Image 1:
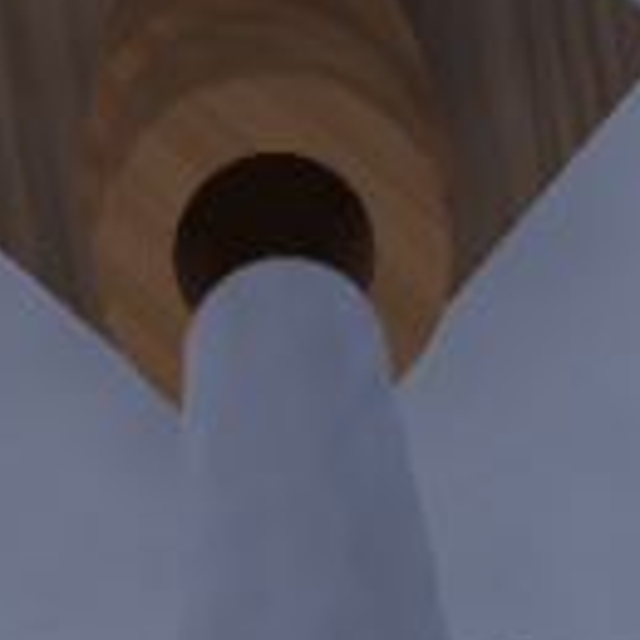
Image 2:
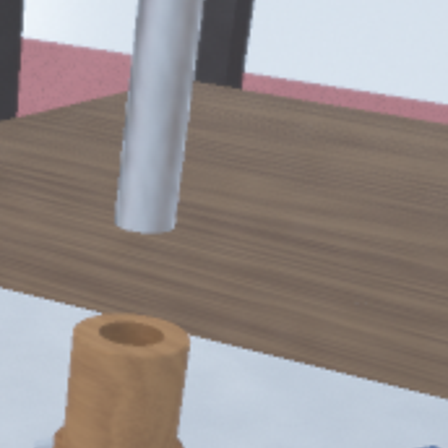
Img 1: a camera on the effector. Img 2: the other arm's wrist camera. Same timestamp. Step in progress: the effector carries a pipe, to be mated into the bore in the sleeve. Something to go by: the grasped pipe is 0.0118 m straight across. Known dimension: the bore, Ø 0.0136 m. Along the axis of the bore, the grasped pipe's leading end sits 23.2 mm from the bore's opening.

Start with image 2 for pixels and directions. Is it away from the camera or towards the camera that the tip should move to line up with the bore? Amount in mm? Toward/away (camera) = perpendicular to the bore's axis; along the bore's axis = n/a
0.0 mm
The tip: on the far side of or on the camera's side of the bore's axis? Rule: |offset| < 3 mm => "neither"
neither
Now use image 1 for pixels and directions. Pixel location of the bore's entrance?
[274, 254]
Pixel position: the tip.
[284, 358]
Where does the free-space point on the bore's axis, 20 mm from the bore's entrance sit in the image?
[283, 342]
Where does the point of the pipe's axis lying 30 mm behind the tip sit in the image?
[303, 549]
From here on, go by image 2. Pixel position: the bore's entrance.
[131, 333]
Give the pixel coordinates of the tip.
[144, 224]
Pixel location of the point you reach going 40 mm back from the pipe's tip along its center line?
[169, 10]
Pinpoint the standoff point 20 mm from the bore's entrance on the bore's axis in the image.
[142, 239]
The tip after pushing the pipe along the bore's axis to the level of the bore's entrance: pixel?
[131, 333]
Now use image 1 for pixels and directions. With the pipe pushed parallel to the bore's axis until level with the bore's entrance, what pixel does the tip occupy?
[274, 254]
